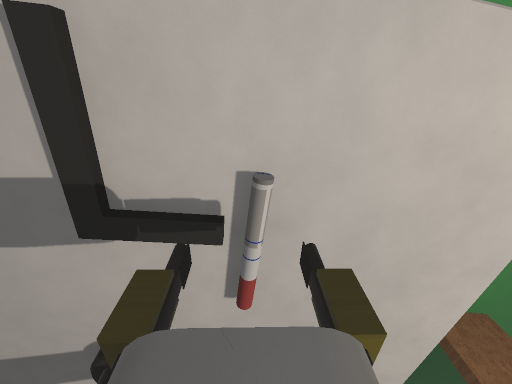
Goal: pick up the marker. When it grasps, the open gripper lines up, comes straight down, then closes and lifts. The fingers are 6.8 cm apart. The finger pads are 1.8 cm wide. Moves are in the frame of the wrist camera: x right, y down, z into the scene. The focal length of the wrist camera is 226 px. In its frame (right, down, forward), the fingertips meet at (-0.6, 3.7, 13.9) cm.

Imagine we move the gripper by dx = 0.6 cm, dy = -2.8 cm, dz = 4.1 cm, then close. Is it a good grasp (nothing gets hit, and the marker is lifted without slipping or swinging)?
Yes
